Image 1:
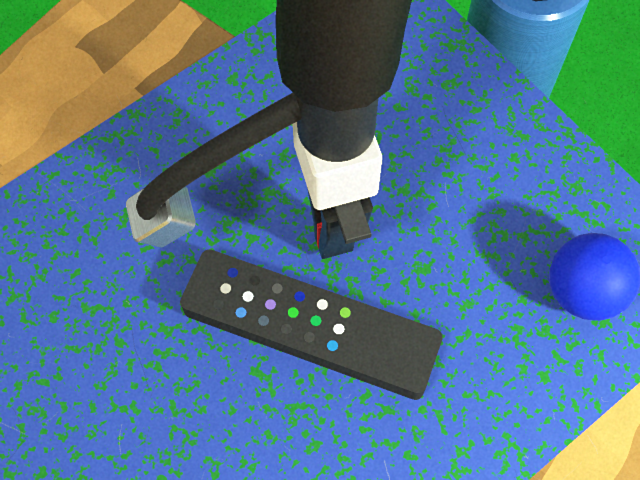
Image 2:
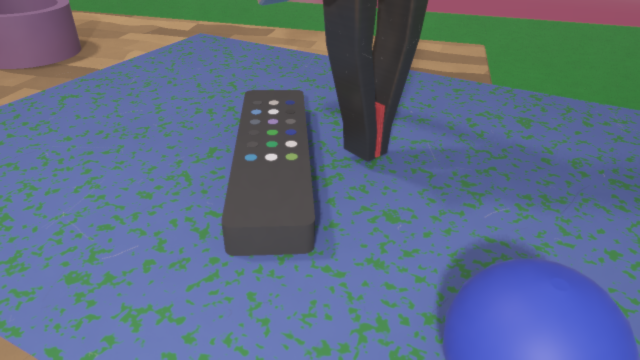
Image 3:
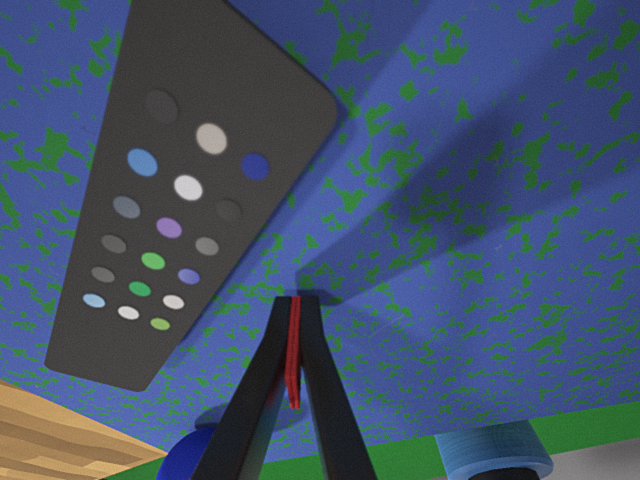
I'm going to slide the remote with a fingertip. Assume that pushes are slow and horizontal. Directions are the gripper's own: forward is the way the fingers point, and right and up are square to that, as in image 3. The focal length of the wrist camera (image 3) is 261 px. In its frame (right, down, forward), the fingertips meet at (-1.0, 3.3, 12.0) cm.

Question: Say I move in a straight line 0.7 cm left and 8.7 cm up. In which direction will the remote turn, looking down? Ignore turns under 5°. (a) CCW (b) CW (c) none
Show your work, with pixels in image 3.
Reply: The push goes from (298, 312) to (252, 100).
In image 3, it goes mostly up.
The center of mass is at (156, 265).
The push's line passes right of the center of mass.
Pushing up, right of the center of mass, turns it counterclockwise.
Answer: a
